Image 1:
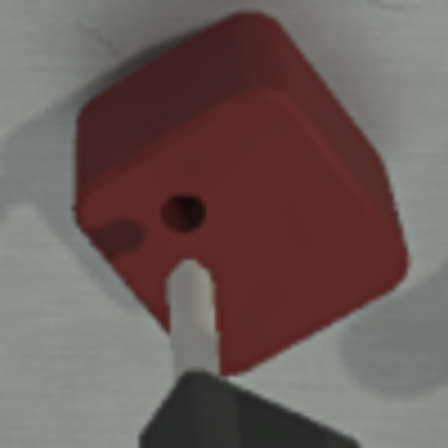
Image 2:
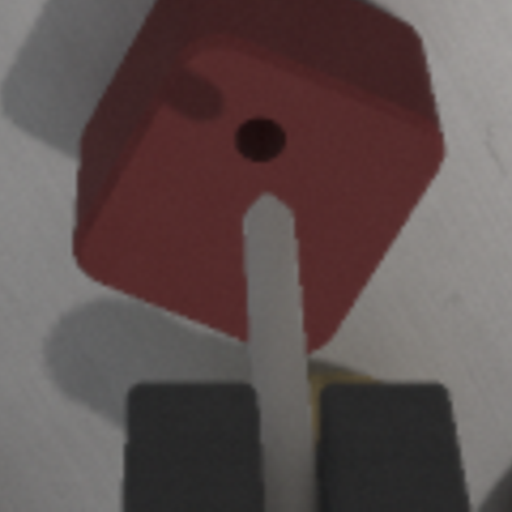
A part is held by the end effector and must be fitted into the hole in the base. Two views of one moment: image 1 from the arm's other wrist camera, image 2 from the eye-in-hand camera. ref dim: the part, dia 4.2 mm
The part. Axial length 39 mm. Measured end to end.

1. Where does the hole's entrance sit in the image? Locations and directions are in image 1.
x=183, y=213
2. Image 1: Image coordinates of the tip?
x=188, y=265
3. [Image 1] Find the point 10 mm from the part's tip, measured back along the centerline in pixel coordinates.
x=193, y=337
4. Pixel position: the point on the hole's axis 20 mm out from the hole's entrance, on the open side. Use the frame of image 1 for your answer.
x=193, y=352
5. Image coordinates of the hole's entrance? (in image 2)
x=260, y=140
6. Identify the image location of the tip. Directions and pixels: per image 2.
x=267, y=201
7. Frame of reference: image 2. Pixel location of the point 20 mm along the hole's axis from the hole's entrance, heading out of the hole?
x=271, y=298
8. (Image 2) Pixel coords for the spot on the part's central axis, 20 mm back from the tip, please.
x=279, y=377
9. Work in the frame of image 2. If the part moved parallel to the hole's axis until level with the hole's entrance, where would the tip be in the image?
x=262, y=140
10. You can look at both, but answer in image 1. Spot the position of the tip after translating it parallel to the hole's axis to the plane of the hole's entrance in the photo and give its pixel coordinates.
x=184, y=211
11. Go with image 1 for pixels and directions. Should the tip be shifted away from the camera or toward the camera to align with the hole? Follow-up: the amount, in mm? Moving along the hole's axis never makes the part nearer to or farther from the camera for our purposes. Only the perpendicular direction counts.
0.2 mm away
